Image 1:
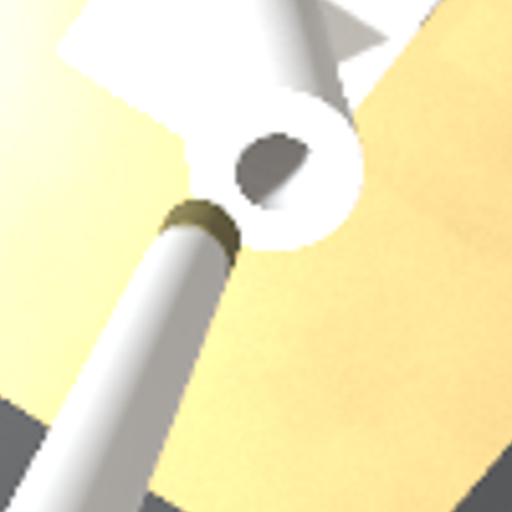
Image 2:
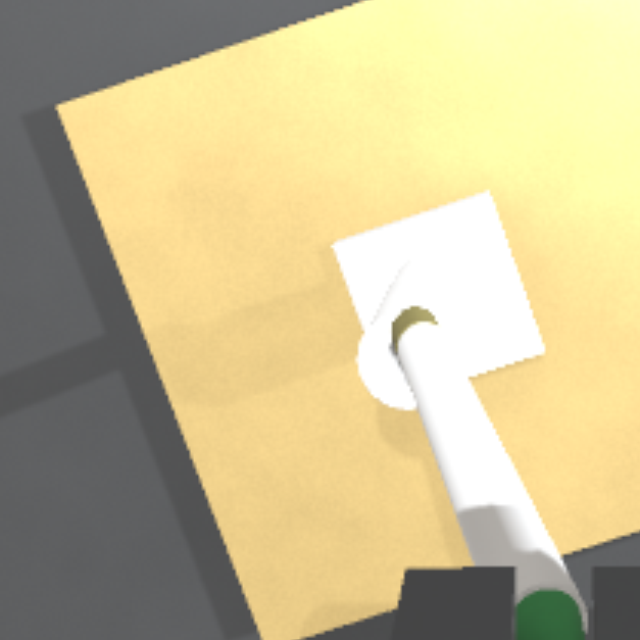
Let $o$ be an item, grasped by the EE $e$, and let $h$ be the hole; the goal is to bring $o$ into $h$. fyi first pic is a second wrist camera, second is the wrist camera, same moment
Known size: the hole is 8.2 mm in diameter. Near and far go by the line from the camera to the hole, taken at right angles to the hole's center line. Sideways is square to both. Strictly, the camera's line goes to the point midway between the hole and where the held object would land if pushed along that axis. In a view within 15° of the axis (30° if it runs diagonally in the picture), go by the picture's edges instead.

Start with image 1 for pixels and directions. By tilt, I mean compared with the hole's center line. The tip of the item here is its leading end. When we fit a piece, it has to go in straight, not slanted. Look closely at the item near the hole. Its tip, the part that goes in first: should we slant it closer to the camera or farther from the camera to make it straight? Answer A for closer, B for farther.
A
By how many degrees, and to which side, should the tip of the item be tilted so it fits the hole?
8° to the left
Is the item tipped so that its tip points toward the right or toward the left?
Its tip points toward the right.
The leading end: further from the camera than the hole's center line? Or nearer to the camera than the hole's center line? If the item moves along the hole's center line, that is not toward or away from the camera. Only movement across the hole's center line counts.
further
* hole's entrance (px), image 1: (277, 172)
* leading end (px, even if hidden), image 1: (202, 234)
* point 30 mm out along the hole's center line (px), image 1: (305, 328)
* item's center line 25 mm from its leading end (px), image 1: (162, 320)
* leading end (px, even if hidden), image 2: (414, 328)
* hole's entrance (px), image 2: (408, 360)
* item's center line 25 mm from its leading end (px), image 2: (436, 378)
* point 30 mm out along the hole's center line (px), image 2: (380, 435)
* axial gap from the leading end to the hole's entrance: 7.1 mm
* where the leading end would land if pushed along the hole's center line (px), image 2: (419, 314)
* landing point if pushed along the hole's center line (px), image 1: (199, 201)
